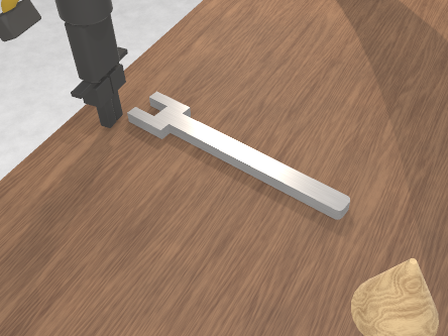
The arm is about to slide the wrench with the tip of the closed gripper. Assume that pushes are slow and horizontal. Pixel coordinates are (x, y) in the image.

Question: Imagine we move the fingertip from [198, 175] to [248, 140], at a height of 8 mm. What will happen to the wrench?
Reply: It slides, and turns counterclockwise by about 15° (seen from above).
